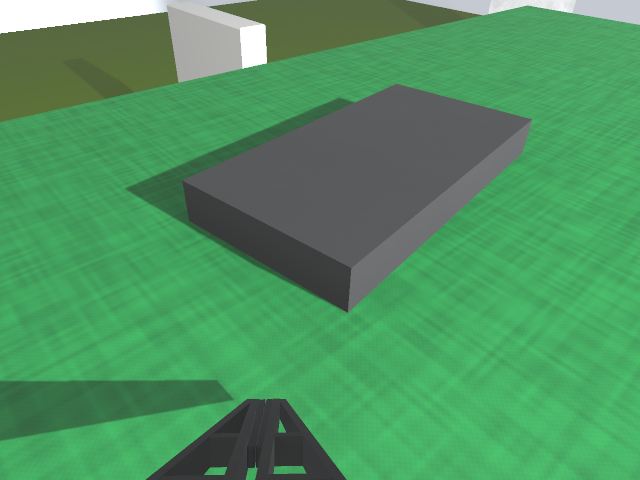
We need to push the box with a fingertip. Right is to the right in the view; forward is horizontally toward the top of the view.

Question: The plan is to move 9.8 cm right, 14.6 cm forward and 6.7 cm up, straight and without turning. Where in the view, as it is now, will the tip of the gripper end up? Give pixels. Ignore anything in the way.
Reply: [511, 30]

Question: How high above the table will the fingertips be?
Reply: 7.8 cm

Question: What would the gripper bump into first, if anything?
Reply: Nothing

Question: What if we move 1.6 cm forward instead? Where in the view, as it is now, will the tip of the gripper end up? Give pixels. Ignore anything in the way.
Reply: [270, 362]
